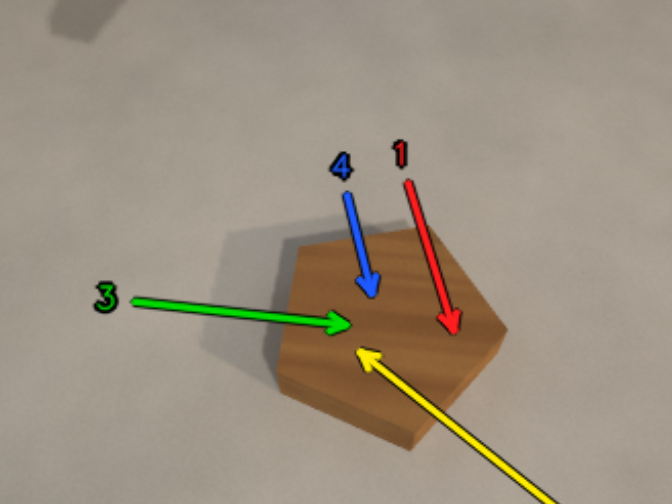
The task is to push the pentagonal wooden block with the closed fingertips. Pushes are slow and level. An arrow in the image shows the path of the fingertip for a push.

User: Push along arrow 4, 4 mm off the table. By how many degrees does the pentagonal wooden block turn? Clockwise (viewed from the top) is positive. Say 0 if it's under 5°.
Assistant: 0
